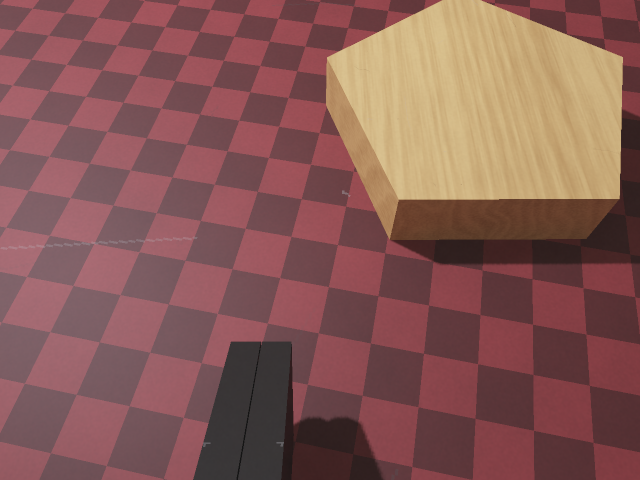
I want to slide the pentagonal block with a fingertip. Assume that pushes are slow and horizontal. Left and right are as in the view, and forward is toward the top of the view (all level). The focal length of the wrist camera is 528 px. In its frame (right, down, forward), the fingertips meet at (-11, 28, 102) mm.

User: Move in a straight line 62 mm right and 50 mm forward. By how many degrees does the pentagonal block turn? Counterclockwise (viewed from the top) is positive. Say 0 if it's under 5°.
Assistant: 16

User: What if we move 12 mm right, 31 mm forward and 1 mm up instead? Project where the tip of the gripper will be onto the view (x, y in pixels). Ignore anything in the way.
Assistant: (324, 244)
